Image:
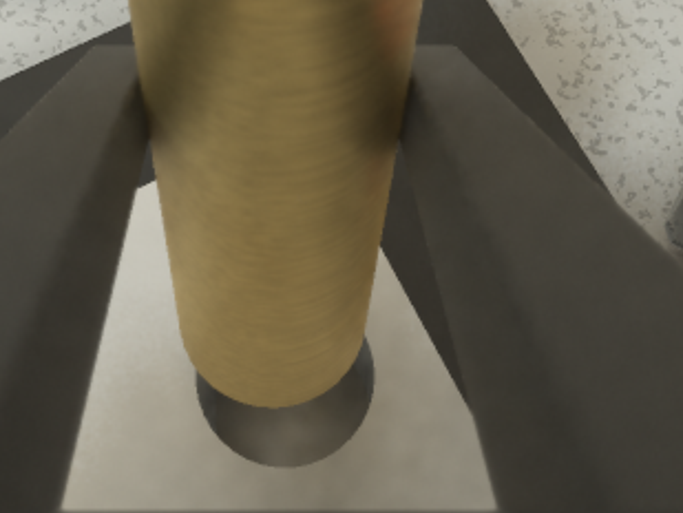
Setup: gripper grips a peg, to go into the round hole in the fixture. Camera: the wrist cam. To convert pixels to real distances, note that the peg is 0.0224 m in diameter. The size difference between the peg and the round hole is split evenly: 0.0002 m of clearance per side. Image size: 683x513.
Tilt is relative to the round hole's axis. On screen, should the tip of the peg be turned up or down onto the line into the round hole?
up
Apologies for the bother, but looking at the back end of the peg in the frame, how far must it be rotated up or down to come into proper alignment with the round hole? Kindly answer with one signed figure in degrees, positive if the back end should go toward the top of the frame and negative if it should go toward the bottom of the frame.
-6.3°
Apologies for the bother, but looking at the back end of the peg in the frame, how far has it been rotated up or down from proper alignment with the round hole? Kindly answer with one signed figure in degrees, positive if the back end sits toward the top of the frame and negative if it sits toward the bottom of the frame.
+6.3°
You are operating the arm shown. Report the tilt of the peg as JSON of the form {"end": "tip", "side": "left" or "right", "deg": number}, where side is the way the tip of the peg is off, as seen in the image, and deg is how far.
{"end": "tip", "side": "left", "deg": 2.9}
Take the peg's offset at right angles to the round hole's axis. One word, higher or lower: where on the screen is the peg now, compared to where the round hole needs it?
higher
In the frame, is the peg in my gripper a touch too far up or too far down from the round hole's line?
up
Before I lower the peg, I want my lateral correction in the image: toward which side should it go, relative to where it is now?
The right.
